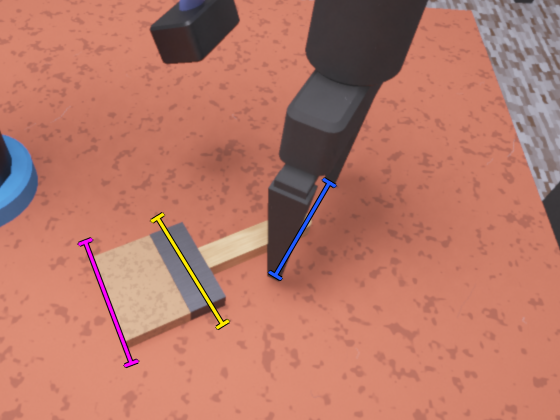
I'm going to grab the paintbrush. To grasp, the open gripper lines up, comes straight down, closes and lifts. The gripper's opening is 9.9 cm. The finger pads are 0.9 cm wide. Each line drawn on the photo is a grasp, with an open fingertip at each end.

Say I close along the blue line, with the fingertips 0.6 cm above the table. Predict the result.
A finger catches its edge, and pushes it aside.
